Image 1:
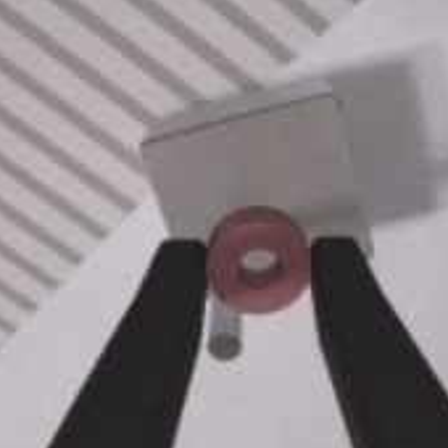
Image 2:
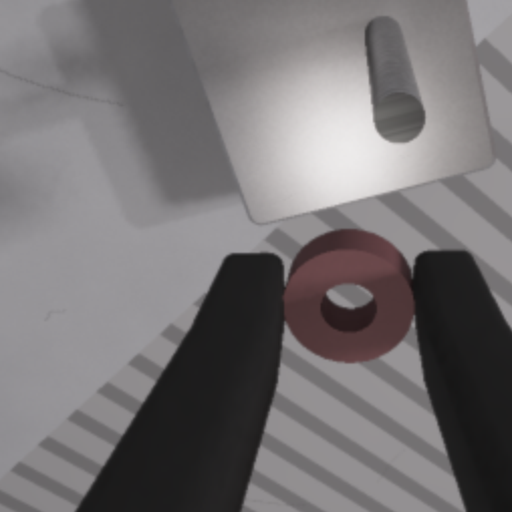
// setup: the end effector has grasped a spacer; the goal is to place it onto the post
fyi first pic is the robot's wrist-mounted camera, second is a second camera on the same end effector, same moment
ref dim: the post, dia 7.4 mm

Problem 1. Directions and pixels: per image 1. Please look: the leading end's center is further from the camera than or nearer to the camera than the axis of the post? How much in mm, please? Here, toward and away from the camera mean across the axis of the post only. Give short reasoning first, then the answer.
Image 1: leading end at [257, 251], post at [224, 347]
Image 2: leading end at [350, 284], post at [399, 118]
Let g be the gap along the axis, d the offset away from image 1's camera, and s the offset to the right in image 1
s ≈ 5.9 mm
In image 1 it looks -18.2 mm out along the axis: 0.58 g + 0.81 d - 0.03 s = -18.2
In image 2 it looks 22.6 mm out along the axis: 0.3 g - 0.92 d - 0.24 s = 22.6
Solving: g = 3.7 mm, d = -24.9 mm
Answer: Nearer, 24.9 mm
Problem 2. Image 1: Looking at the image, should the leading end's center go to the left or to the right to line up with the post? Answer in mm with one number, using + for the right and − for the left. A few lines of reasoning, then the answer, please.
Leading end at [257, 251], post at [224, 347]
Gap along the axis ≈ 3.7 mm
Pushed straight on, it lands at [257, 242]
Its miss has a component of 29.4 px to the right
Scale that way ≈ 4.98 px/mm
Offset = 29.4 / 4.98 = 5.9 mm
Answer: -5.9
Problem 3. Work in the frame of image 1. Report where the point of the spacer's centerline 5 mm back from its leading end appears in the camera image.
[258, 263]
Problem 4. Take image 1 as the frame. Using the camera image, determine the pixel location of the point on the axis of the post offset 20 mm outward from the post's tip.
[221, 409]
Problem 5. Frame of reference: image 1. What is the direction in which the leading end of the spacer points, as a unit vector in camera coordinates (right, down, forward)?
[-0.10, -0.51, 0.85]
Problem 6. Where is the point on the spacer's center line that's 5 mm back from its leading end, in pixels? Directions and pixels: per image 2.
[349, 300]
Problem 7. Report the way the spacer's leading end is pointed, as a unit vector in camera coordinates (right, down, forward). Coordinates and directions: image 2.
[0.00, -0.51, 0.86]
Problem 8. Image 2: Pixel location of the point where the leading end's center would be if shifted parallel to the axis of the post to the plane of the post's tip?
[350, 273]
